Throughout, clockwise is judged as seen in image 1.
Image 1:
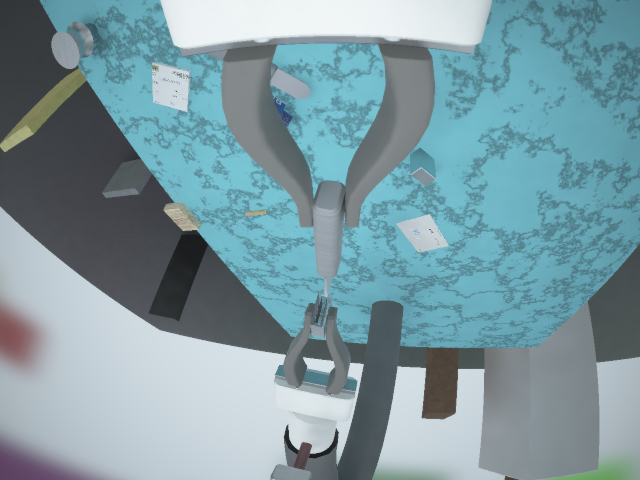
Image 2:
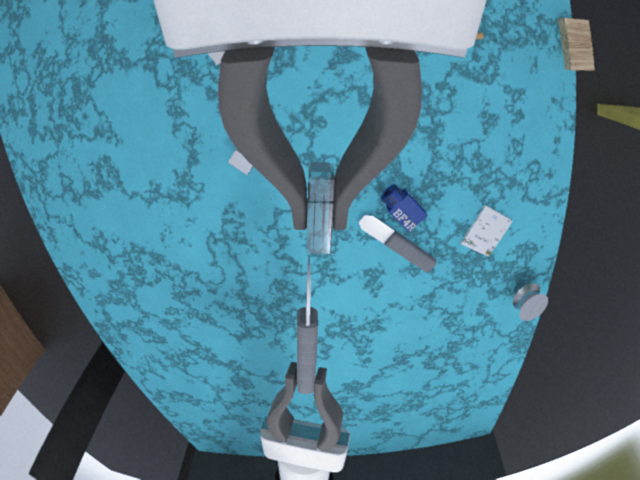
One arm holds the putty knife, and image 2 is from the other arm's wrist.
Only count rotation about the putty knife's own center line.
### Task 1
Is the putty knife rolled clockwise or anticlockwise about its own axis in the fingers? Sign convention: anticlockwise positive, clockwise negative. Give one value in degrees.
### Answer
-14

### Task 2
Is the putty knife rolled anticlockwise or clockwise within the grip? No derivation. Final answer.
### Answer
clockwise

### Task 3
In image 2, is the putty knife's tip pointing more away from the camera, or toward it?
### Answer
toward
